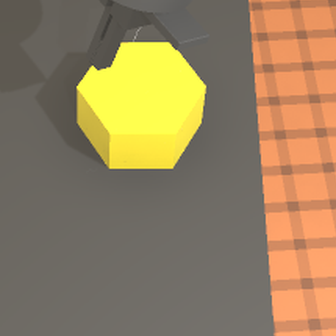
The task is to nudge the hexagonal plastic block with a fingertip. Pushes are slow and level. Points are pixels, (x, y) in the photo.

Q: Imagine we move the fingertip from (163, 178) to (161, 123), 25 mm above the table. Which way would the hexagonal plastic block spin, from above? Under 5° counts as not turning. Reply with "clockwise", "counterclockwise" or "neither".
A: counterclockwise
